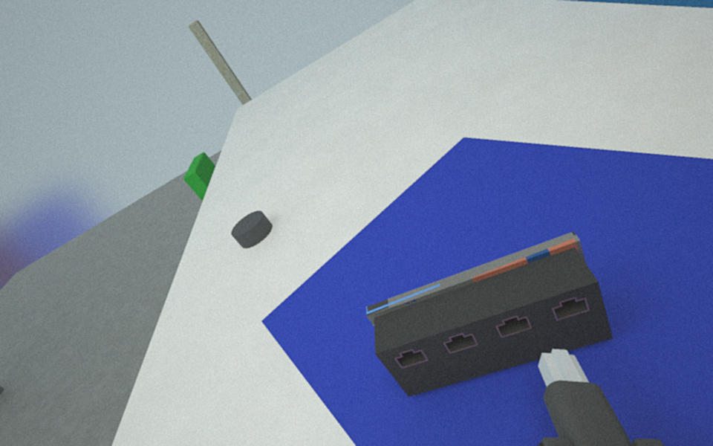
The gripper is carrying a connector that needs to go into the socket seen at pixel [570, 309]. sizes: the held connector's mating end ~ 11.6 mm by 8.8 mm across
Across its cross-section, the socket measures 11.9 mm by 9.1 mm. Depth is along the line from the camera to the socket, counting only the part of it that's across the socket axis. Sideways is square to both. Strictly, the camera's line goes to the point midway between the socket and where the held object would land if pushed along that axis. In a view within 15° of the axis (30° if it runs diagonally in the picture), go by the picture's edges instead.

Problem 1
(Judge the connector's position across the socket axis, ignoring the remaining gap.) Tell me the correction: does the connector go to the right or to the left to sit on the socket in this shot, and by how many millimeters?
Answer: To the right, 13 millimeters
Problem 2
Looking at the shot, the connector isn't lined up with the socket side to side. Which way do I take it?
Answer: Right
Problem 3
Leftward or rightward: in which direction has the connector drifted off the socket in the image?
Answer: Leftward
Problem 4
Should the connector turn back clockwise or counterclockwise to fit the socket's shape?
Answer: counterclockwise
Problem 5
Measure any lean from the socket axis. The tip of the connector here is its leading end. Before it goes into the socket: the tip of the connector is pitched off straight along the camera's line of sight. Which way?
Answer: Away from the lens
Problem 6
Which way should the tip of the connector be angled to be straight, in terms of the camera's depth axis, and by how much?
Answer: Toward the camera, 9°
